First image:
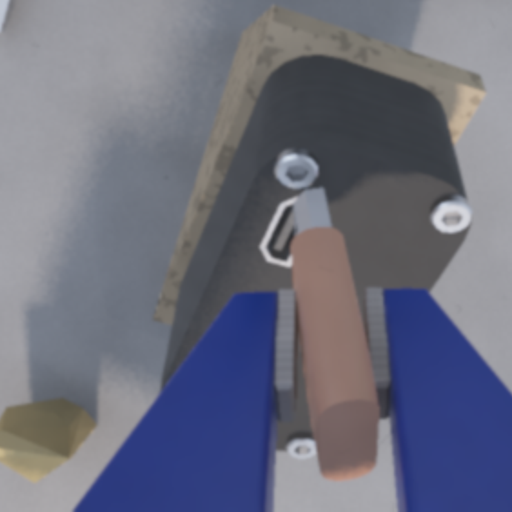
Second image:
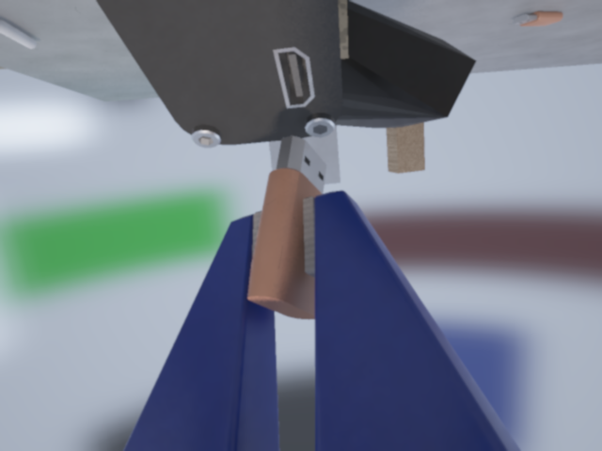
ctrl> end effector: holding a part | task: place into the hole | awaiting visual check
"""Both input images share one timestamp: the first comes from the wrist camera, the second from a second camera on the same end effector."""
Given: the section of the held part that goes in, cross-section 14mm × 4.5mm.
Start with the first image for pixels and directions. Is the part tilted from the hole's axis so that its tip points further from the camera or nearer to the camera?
nearer
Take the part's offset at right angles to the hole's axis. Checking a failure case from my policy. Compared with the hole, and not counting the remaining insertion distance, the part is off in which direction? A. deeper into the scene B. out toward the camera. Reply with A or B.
B
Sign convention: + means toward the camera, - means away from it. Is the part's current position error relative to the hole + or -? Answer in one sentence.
The error is +.
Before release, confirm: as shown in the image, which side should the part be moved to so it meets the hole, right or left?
Left
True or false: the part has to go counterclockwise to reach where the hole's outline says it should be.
False.
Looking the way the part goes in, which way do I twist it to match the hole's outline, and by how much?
Clockwise, 23°
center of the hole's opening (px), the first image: (288, 230)
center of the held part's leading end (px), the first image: (309, 221)
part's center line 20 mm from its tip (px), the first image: (329, 336)
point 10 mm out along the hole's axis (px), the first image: (286, 275)
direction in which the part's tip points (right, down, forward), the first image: [-0.15, -0.59, 0.79]
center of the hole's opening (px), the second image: (296, 79)
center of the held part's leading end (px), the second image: (307, 153)
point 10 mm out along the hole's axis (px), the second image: (297, 119)
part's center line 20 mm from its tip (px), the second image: (294, 238)
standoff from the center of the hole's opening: 9.8 mm
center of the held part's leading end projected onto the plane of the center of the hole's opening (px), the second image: (306, 117)
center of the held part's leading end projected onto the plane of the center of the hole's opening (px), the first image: (309, 179)
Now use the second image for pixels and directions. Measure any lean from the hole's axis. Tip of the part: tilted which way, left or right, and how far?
9° to the right
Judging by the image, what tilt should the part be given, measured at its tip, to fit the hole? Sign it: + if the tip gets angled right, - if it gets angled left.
-9°
